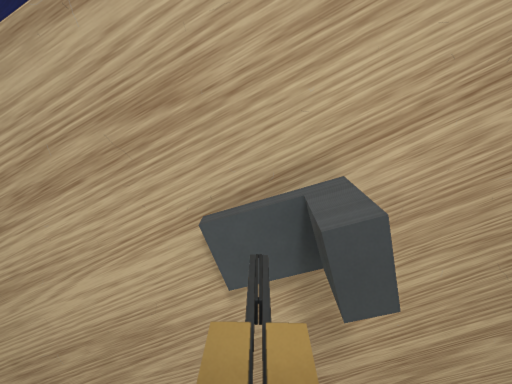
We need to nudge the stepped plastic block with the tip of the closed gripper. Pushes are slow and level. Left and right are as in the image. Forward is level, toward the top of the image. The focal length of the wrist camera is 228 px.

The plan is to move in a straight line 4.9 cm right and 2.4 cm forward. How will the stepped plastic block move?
It slides, and turns clockwise by about 25° (seen from above).

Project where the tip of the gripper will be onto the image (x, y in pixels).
(360, 225)

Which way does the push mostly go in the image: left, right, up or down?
right

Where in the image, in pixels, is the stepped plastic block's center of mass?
(311, 242)

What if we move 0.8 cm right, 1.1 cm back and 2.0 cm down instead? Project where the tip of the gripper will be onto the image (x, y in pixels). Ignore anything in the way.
(271, 257)

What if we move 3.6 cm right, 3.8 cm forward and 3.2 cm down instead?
(320, 176)
